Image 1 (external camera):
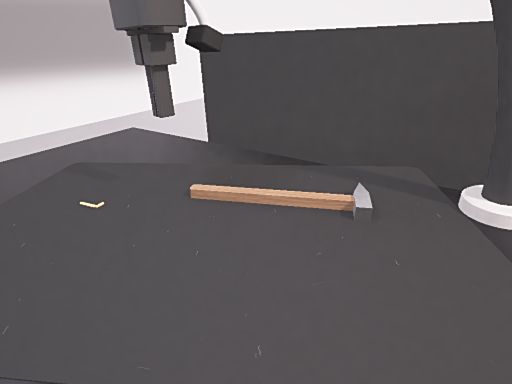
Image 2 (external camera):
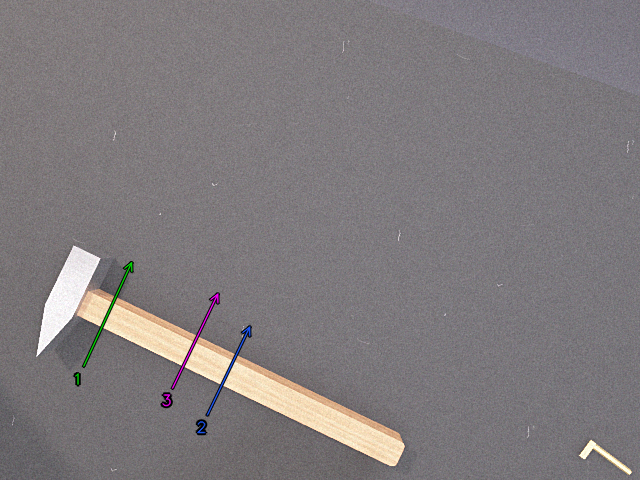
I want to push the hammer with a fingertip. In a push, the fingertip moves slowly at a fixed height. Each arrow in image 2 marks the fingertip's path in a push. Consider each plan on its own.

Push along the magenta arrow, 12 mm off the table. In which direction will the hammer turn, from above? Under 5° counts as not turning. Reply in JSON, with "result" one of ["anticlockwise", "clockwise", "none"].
{"result": "anticlockwise"}

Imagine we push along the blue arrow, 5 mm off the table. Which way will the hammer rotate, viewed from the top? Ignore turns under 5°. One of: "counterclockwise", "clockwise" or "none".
counterclockwise

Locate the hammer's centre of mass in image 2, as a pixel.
(103, 306)
